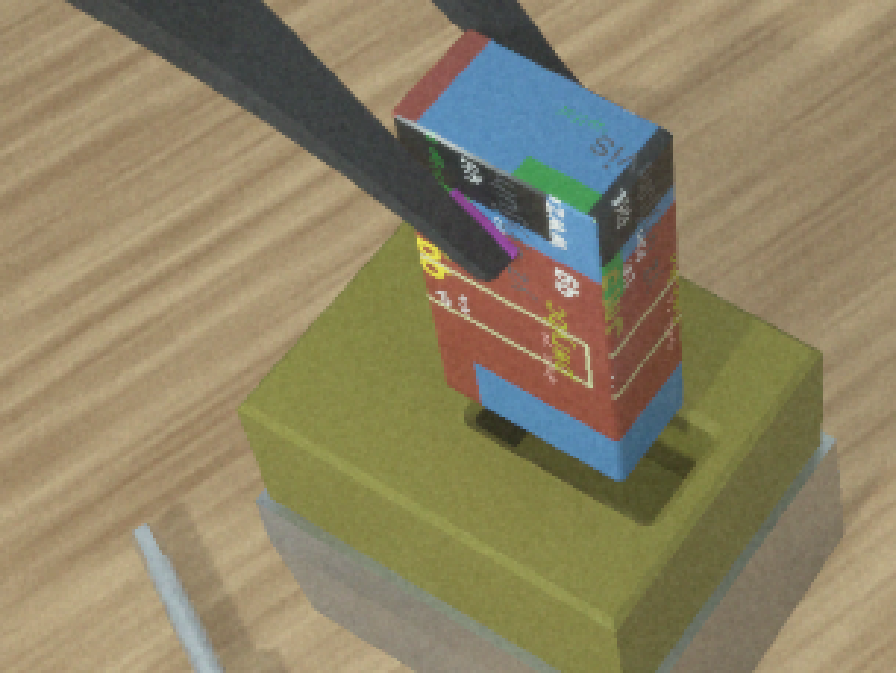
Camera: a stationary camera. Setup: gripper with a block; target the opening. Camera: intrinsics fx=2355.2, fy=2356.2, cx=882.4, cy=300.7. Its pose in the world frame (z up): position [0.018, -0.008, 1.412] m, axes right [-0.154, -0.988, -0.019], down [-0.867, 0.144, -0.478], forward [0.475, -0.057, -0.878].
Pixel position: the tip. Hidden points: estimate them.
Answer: (564, 392)

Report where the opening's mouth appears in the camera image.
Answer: (593, 424)

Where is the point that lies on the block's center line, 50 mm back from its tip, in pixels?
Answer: (546, 246)

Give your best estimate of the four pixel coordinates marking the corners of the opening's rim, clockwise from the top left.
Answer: (538, 333), (716, 432), (650, 519), (470, 417)

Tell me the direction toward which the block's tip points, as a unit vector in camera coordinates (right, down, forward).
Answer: [-0.05, 0.55, 0.83]

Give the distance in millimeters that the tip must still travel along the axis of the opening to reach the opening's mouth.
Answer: 7 mm

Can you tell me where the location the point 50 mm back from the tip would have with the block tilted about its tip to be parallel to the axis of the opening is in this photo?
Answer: (541, 247)

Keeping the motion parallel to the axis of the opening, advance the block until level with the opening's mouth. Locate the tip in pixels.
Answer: (567, 409)

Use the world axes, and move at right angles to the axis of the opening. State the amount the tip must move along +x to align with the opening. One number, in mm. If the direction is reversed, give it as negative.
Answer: -4

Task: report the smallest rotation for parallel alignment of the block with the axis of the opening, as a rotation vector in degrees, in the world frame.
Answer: [-1, 0, 0]

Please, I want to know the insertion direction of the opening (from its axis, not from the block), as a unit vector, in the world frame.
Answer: [-0.07, 0.06, -1.00]

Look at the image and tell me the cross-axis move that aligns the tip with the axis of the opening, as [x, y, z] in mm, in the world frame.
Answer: [-4.2, -4.8, 0.0]

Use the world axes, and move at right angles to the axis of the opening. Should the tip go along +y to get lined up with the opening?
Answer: no

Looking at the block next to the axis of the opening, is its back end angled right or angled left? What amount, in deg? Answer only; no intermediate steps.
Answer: right, 1°

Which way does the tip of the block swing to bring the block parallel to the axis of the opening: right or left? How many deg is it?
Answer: right, 1°

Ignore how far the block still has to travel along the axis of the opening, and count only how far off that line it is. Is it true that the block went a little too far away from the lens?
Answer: Yes

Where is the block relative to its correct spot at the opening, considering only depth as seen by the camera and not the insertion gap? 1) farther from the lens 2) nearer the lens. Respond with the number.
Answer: 1
